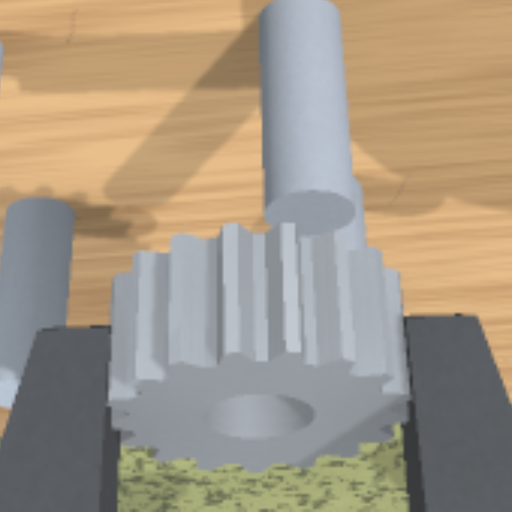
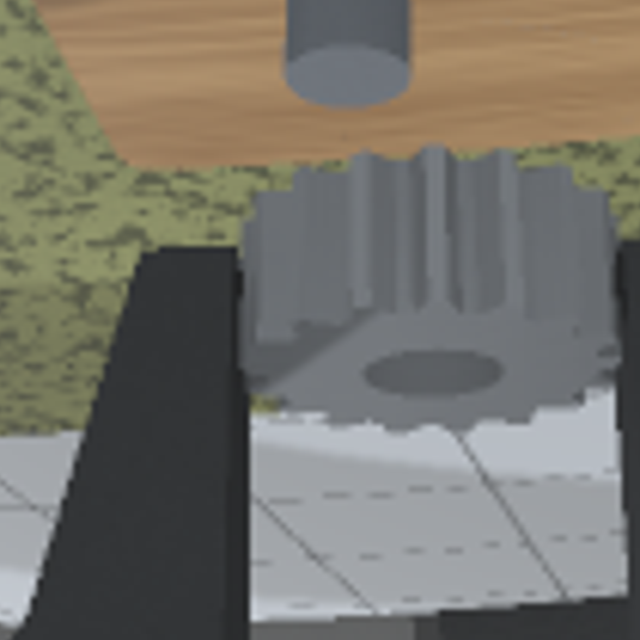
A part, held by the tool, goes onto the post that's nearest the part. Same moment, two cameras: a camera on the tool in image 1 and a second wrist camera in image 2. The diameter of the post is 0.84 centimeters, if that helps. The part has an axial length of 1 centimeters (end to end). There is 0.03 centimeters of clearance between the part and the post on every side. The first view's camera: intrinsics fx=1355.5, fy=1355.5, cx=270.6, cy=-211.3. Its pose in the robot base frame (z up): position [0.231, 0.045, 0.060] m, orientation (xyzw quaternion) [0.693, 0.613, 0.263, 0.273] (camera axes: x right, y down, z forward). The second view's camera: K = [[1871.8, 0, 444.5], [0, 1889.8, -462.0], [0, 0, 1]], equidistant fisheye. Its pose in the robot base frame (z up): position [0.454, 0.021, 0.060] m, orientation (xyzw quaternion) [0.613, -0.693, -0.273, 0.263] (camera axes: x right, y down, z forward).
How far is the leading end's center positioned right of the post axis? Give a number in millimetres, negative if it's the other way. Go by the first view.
-5.0

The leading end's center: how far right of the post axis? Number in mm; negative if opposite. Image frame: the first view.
-5.0

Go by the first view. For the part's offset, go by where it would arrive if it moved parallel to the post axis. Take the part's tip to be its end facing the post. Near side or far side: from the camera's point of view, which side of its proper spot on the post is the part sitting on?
Near side
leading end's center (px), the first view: [256, 292]
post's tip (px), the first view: [310, 213]
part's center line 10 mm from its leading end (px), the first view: [258, 414]
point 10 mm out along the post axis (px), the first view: [315, 320]
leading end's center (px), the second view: [429, 229]
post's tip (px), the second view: [348, 77]
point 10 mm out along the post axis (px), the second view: [348, 214]
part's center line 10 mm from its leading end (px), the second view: [433, 371]
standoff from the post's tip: 9.3 mm
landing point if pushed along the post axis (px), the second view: [426, 105]
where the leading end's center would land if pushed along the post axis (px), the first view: [253, 192]

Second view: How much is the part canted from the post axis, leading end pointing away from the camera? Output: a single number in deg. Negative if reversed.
0.0
